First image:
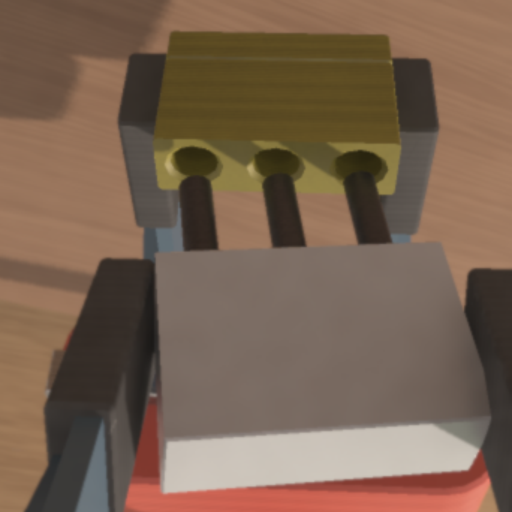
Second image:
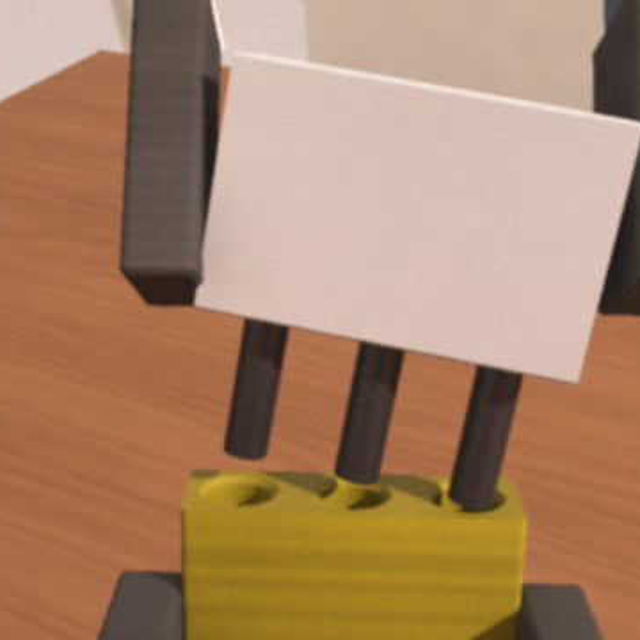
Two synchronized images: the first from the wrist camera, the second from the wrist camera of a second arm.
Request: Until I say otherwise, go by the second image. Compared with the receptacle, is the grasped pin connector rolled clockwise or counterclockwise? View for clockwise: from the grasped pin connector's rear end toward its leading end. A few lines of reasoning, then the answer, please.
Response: Across its leading end, its midline runs from (225, 447) to (490, 504)
Matched to the receptacle, that would run from (223, 452) to (488, 499)
So it's rolled about 6° clockwise
Answer: Clockwise
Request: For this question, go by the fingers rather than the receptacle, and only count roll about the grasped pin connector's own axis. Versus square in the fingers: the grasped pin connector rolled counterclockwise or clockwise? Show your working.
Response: Across its leading end, its midline runs from (225, 447) to (490, 504)
Square in the fingers, that would run from (223, 452) to (488, 499)
So it's rolled about 6° clockwise
Answer: Clockwise
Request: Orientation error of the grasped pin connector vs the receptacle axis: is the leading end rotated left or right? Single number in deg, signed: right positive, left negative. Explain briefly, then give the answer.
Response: Leading end at (355, 475)
30 mm back along its center line: (413, 192)
If it were straight, that would be at (365, 188)
The difference has a component of 48.4 px right
At about 10.33 px/mm, that's 48.4 / 10.33 = 4.7 mm
Its rear end leans asin(4.7 / 30) = 9° that way, so its leading end points left
Answer: -9
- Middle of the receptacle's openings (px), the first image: (275, 167)
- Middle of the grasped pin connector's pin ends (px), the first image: (278, 183)
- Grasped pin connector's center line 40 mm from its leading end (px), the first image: (327, 454)
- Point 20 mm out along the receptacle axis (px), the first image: (272, 285)
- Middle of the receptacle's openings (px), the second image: (351, 493)
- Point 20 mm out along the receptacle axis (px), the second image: (357, 310)
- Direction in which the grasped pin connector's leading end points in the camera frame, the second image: [-0.17, 0.95, 0.27]
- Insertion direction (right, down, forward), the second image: [-0.01, 0.96, 0.28]
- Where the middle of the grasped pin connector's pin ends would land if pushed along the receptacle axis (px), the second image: (355, 496)
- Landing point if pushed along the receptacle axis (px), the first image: (278, 171)
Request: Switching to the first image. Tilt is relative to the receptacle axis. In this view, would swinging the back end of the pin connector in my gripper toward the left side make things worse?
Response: No
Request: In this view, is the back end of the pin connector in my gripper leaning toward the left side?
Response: No
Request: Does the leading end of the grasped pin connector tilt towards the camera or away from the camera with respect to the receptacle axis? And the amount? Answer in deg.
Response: Away, 1°
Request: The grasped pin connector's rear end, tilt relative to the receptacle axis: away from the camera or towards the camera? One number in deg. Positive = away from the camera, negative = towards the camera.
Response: -1
